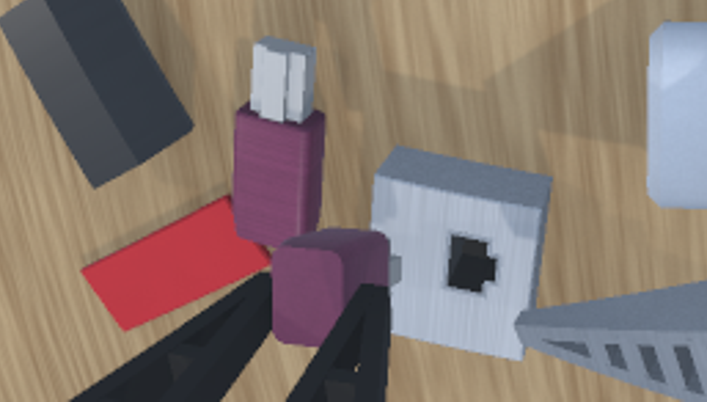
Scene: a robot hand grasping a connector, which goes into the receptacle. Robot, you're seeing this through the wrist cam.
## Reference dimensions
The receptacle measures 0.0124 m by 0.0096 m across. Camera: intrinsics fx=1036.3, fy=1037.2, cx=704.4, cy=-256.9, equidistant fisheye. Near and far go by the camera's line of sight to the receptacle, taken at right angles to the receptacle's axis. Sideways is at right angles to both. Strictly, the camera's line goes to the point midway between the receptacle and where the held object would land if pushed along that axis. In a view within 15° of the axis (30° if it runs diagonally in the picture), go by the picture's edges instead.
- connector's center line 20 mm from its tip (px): [348, 278]
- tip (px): [374, 266]
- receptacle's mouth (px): [467, 264]
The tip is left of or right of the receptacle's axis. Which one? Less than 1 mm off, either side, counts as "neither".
left
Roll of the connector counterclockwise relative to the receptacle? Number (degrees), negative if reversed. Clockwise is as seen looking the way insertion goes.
9
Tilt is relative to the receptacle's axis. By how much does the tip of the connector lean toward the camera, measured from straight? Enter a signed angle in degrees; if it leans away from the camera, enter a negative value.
-21°
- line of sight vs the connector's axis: 15 degrees
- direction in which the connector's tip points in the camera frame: [-0.07, 0.37, 0.93]
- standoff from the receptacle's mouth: 8 mm
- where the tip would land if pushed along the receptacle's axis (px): [386, 247]
